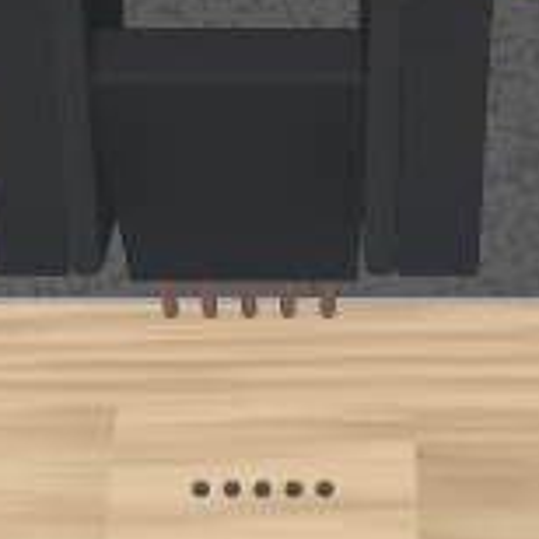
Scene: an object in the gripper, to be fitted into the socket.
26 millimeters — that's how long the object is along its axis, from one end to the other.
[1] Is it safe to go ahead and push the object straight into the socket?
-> Yes. It's lined up and straight, so slide it straight in.
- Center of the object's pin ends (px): (249, 312)
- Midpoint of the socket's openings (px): (263, 488)
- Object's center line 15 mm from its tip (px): (239, 179)
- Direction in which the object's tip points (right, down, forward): [0.00, 0.57, 0.82]
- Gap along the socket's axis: 28.9 mm
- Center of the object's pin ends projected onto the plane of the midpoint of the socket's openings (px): (263, 488)
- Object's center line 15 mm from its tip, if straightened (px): (239, 178)
